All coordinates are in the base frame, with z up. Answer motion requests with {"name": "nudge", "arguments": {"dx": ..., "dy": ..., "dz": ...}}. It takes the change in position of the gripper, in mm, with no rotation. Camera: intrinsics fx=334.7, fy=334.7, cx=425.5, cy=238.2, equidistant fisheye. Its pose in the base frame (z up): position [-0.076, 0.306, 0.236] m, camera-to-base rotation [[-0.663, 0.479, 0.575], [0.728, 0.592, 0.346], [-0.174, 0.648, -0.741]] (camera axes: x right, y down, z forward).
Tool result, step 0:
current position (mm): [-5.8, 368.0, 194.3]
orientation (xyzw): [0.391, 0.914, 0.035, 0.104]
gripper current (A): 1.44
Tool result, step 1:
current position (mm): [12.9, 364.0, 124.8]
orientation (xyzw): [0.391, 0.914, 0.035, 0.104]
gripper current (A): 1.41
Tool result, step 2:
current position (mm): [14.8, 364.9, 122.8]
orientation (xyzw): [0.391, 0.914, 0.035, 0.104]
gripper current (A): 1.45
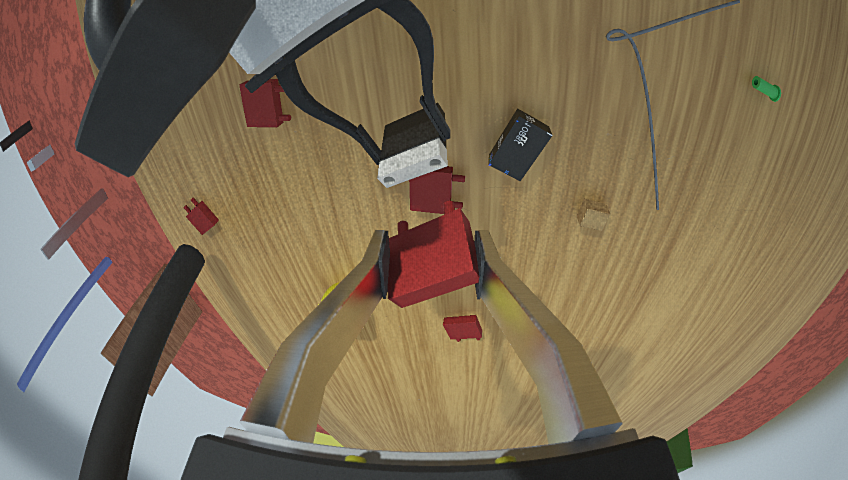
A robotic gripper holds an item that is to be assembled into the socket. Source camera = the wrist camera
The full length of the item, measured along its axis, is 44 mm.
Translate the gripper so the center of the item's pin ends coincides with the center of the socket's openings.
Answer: {"name": "nudge", "arguments": {"dx": -9.4, "dy": -19.1, "dz": -6.5}}
